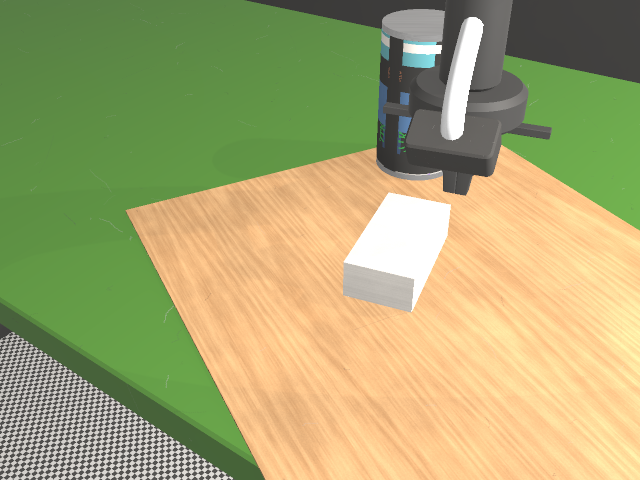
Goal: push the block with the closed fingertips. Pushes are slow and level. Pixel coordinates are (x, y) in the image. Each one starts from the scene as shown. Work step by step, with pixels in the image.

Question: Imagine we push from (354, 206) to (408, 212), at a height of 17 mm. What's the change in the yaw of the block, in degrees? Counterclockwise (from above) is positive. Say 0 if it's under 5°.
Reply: Center of mass: (399, 248)
Looking along the push, its line passes 42 mm left of the center of mass.
Pushing on the left turns it clockwise.
Answer: -24

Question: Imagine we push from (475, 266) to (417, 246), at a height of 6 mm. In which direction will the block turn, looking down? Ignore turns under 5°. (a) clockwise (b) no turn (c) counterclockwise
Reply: Center of mass: (399, 248)
Looking along the push, its line passes 19 mm right of the center of mass.
Pushing on the right turns it counterclockwise.
Answer: c
